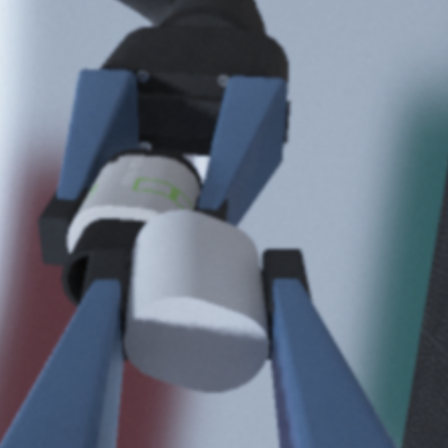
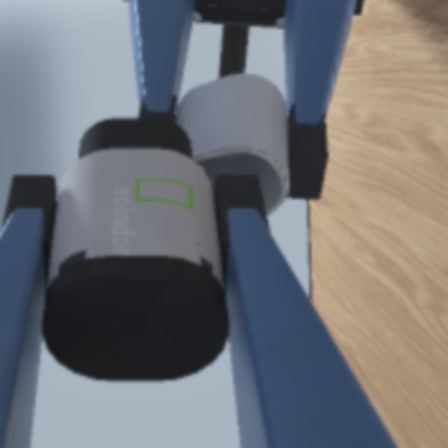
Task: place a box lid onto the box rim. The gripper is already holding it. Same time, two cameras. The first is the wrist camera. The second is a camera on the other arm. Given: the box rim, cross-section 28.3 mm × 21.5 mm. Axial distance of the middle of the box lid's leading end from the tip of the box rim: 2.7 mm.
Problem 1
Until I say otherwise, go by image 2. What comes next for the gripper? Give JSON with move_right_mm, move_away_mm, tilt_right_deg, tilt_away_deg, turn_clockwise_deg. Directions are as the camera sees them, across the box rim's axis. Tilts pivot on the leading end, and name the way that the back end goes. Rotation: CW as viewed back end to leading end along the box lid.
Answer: {"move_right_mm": -22.2, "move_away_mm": -15.2, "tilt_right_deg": -8, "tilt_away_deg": 4, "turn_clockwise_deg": -24}
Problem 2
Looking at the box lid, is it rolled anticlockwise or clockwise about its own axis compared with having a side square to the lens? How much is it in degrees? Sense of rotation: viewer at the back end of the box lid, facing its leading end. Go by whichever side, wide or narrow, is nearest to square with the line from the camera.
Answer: 24° clockwise
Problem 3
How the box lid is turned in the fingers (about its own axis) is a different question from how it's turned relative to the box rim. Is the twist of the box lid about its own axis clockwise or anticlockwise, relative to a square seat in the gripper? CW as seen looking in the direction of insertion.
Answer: Clockwise
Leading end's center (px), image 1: (196, 256)
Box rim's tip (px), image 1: (112, 285)
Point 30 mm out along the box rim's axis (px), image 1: (83, 354)
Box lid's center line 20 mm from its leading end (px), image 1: (196, 306)
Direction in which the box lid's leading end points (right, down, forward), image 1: [-0.01, -0.60, 0.80]
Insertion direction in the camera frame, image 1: [0.12, -0.53, 0.84]
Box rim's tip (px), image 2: (135, 154)
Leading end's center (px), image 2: (225, 189)
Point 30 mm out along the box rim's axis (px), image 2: (135, 94)
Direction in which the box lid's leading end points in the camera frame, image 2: [-0.13, 0.64, -0.76]
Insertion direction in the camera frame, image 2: [0.00, 0.58, -0.81]
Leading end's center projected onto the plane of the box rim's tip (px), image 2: (226, 195)
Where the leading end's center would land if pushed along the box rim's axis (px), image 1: (197, 251)
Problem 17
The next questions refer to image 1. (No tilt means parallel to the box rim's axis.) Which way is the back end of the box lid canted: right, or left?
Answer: It's canted right.
